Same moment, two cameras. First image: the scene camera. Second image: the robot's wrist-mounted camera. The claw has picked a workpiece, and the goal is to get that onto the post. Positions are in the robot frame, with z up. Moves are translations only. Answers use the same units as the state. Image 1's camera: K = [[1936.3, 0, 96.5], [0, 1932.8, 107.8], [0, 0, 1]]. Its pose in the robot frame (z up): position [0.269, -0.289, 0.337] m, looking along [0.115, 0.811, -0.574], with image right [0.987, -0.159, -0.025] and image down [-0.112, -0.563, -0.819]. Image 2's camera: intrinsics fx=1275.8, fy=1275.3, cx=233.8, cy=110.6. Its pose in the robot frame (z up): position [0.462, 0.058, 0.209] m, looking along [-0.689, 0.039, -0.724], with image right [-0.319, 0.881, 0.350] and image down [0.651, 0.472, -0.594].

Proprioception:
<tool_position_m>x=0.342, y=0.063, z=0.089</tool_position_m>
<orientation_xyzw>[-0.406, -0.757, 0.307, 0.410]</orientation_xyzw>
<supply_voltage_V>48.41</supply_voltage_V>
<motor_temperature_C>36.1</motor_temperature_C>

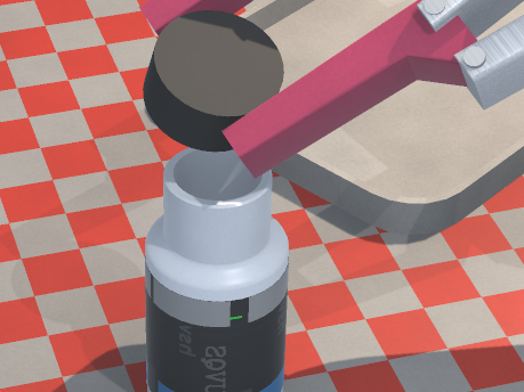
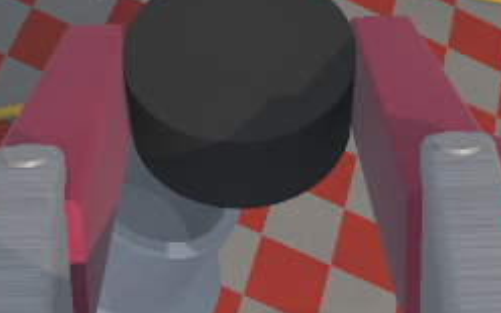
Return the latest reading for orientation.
[-0.406, -0.757, 0.307, 0.410]
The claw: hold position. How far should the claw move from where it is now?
x=0.000, y=0.000, z=0.000
